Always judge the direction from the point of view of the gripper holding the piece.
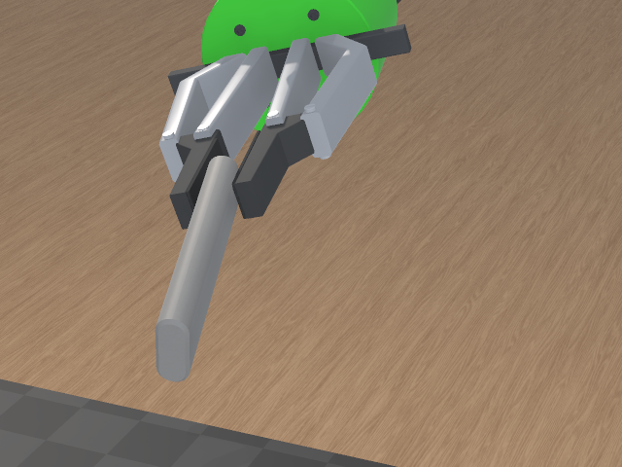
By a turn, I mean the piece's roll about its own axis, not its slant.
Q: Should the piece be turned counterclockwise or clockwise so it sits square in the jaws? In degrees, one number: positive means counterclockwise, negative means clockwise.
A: -21

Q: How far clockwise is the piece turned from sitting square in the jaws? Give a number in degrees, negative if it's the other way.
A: -21
